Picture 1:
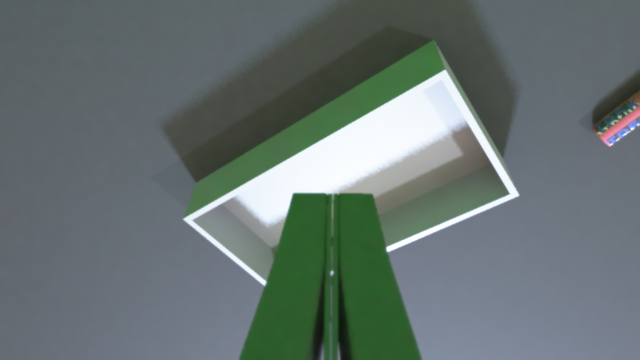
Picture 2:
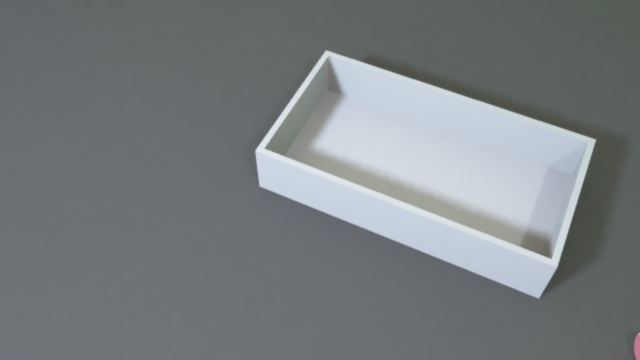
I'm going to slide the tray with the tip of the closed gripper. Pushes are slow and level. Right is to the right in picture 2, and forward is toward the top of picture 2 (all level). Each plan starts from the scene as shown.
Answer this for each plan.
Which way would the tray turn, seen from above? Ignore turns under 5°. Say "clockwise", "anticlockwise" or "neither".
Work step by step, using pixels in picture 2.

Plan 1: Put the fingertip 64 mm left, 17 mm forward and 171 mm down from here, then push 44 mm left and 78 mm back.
Center of mass: (421, 169)
Path: (473, 76) to (423, 158)
Looking along the push, its line passes 3 mm right of the center of mass.
That leaves almost no lever to turn it.
Answer: neither

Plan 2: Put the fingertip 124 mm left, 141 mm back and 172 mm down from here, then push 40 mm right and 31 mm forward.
Center of mass: (421, 169)
Path: (408, 262) to (468, 219)
Looking along the push, its line passes 47 mm right of the center of mass.
Pushing on the right turns it counterclockwise.
Answer: anticlockwise

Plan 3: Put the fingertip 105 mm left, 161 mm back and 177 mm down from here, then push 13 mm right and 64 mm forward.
Center of mass: (421, 169)
Path: (442, 296) to (452, 206)
Looking along the push, its line passes 23 mm right of the center of mass.
Pushing on the right turns it counterclockwise.
Answer: anticlockwise

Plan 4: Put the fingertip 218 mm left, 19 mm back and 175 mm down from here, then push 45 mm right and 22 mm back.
Center of mass: (421, 169)
Path: (263, 114) to (327, 137)
Looking along the push, its line passes 1 mm right of the center of mass.
That leaves almost no lever to turn it.
Answer: neither

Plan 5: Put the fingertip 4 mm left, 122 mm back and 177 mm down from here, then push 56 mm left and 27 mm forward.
Center of mass: (421, 169)
Path: (597, 239) to (500, 203)
The line of the push goes through the center of mass.
That leaves almost no lever to turn it.
Answer: neither

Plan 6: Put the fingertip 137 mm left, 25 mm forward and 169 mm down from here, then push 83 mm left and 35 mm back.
Center of mass: (421, 169)
Path: (374, 65) to (260, 99)
Looking along the push, its line passes 98 mm right of the center of mass.
Pushing on the right turns it counterclockwise.
Answer: anticlockwise
